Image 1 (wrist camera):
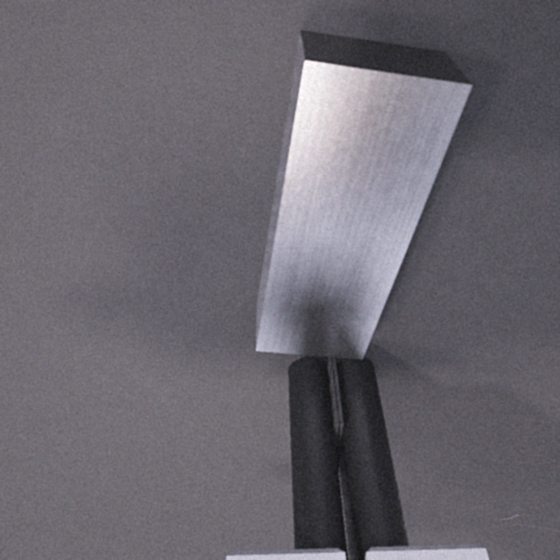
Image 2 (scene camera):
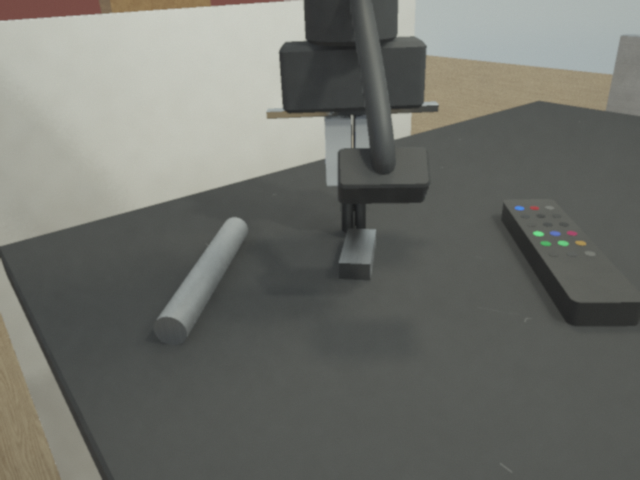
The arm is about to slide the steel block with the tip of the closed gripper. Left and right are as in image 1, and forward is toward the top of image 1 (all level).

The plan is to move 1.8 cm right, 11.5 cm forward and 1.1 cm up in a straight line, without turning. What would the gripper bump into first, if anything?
The steel block
